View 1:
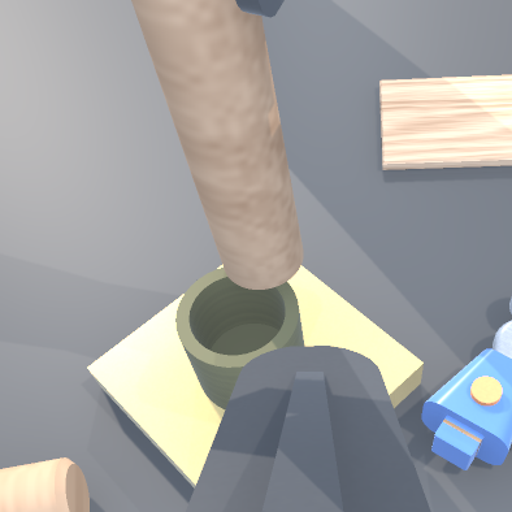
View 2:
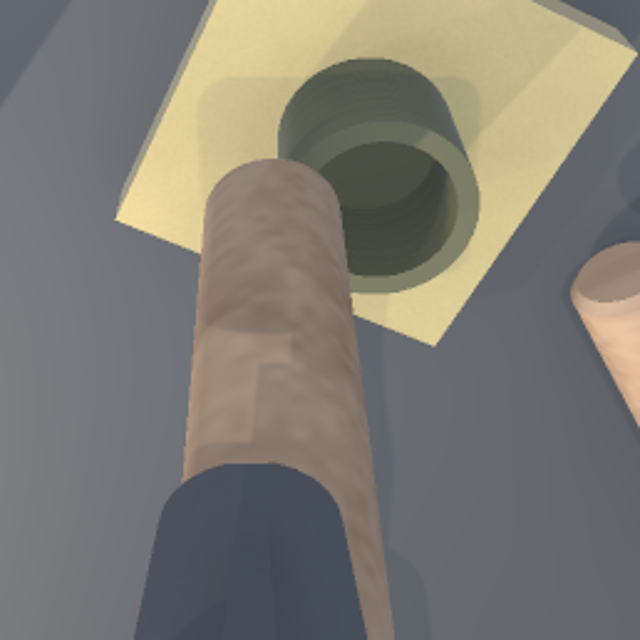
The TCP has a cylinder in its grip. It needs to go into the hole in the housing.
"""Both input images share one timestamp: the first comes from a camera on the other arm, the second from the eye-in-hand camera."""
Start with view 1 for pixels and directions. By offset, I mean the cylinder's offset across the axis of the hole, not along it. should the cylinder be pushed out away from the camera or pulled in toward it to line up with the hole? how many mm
pulled in toward the camera, 13.6 mm

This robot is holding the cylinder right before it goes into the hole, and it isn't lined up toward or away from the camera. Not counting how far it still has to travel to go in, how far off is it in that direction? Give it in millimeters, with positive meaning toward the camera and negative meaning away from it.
-13.6 mm

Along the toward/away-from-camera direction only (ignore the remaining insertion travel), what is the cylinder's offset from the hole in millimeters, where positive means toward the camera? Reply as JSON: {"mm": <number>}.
{"mm": -13.6}

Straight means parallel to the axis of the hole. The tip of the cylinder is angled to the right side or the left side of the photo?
It is angled to the right side.

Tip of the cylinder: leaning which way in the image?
Right

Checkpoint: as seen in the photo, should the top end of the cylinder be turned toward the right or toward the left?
right

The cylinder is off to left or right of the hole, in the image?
Right

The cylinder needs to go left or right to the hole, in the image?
Left
